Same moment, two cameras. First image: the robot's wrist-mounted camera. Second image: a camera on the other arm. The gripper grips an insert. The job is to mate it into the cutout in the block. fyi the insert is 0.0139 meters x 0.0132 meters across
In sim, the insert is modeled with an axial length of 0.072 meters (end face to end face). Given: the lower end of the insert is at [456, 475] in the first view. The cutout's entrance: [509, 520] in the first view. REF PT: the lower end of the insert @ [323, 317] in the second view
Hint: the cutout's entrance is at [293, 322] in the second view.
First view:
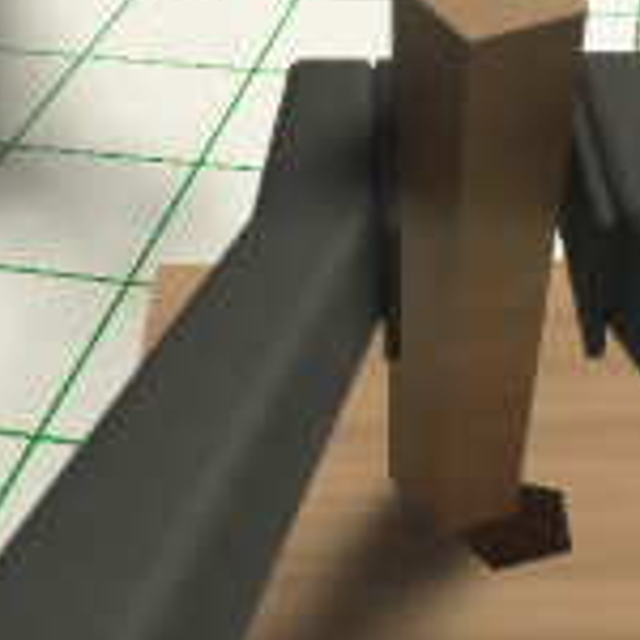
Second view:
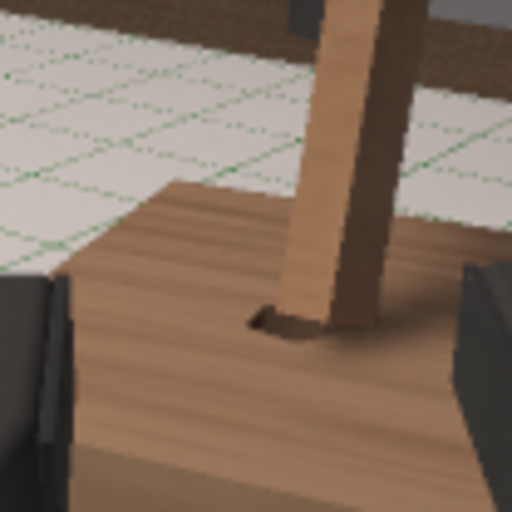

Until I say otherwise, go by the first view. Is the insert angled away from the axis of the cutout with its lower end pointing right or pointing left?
Left
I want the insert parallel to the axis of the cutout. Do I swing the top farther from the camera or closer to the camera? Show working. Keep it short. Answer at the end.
If it were straight, the insert would be seen about 47° from end-on
It's seen about 29° from end-on
Its top leans 47 - 29 = 18° closer to the camera, so its lower end points farther from the camera
Answer: Farther
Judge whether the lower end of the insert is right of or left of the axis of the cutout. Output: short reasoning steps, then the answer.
Lower end at [456, 475], cutout at [509, 520]
Gap along the axis ≈ 3.2 mm
Pushed straight in, it lands at [456, 497]
Its miss has a component of 53.8 px left
Scale that way ≈ 9.49 px/mm
Offset = 53.8 / 9.49 = 5.7 mm
Answer: Left
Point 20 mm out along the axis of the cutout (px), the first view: [515, 372]
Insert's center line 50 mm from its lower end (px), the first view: [479, 173]
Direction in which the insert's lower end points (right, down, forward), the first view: [0.05, 0.66, 0.75]
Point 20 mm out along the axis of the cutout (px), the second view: [304, 193]
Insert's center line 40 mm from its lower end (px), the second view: [371, 34]
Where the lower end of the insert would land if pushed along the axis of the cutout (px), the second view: [321, 338]
